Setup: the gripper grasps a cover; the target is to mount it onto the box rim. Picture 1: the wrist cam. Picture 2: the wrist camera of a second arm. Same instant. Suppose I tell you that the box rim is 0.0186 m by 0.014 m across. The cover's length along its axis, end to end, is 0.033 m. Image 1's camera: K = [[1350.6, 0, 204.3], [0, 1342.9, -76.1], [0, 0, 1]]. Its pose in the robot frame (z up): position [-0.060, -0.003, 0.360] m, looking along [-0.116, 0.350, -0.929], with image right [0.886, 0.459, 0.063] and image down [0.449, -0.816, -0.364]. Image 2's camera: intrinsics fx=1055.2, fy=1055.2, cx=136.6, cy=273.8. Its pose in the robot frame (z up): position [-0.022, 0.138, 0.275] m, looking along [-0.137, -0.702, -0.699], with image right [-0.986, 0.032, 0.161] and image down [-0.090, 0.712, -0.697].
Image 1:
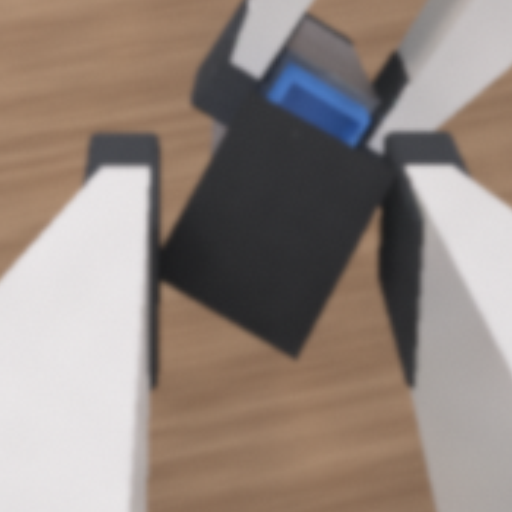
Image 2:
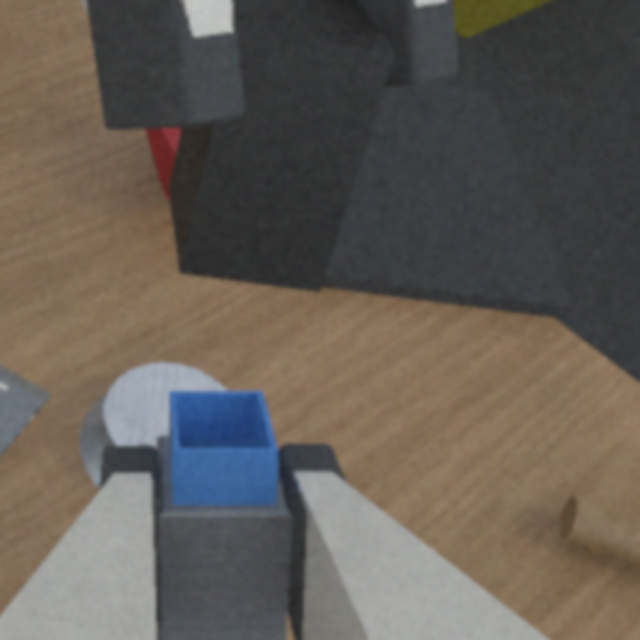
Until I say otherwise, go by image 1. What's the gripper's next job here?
Tilt the cover's rear end 16° further from the camera, pivoting on its leading end. Roll it 3° clockwise, as seen from its rear end. Move the cover 4.4 mm to the right and 1.4 mm nearer to the camera. Then guide it straight on.
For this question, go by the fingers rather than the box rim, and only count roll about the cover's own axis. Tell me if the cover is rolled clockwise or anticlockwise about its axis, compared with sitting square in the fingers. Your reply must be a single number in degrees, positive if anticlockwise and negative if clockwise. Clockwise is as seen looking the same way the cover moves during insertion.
-30
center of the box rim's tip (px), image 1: [298, 147]
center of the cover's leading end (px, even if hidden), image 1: [277, 211]
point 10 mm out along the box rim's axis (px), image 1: [302, 165]
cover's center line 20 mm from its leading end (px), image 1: [274, 217]
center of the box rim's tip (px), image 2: [220, 419]
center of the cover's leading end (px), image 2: [239, 239]
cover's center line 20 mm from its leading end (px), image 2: [274, 105]
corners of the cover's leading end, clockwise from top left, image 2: [167, 191], [290, 209], [319, 293], [178, 275]
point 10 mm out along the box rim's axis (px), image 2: [221, 355]
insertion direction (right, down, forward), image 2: [0.01, 0.94, 0.34]
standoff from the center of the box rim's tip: 25.6 mm
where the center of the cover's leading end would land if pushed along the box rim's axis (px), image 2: [235, 406]
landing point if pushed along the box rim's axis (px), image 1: [271, 160]
